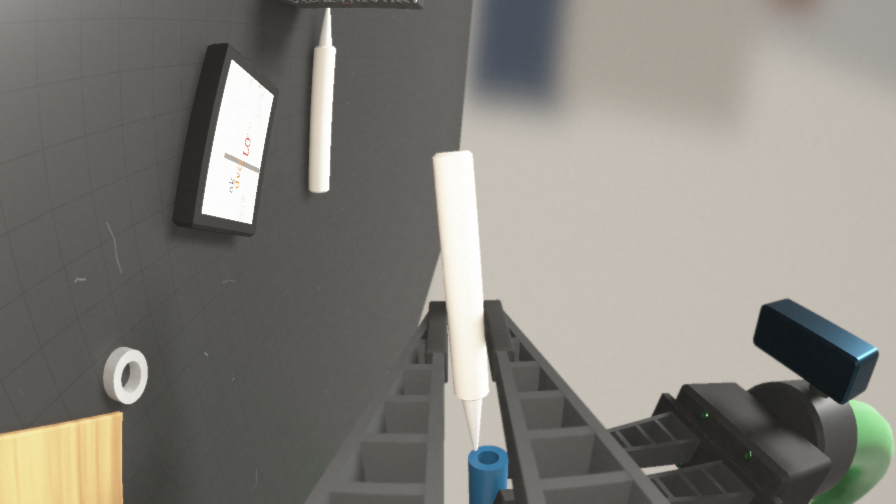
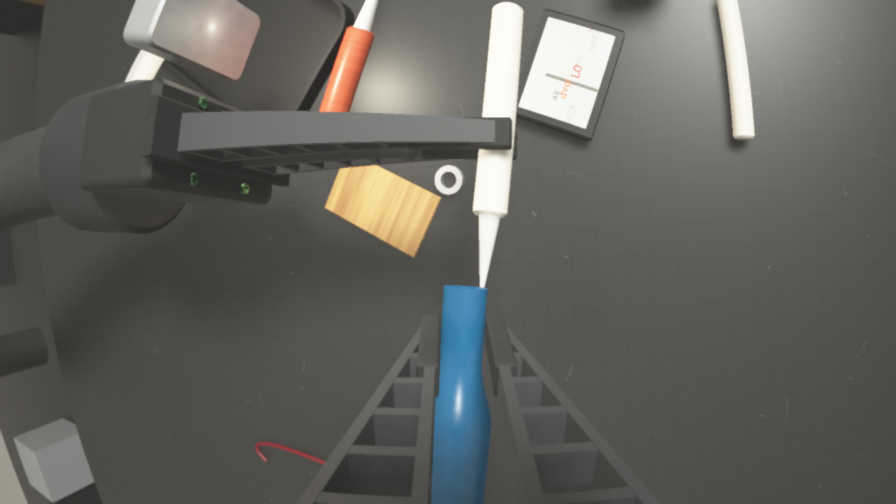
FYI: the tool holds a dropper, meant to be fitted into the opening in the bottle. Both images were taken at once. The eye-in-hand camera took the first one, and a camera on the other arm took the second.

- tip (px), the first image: (475, 449)
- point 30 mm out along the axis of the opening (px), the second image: (471, 193)
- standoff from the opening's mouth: 0.2 mm
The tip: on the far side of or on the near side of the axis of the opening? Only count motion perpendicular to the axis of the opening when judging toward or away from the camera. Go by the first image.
far side
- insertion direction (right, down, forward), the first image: [0.04, 0.96, 0.26]
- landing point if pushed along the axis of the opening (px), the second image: (482, 287)
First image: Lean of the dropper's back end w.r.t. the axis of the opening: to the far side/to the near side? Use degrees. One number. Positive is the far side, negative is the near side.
1.7
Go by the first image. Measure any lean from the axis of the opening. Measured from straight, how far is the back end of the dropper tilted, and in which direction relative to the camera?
1.7°, away from the camera
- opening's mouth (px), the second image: (465, 287)
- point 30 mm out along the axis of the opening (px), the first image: (488, 384)
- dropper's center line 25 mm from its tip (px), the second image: (490, 210)
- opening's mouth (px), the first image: (488, 457)
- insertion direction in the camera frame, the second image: [-0.07, 1.00, 0.00]
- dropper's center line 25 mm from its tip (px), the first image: (471, 389)
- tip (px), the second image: (482, 287)
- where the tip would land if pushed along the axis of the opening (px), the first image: (475, 450)
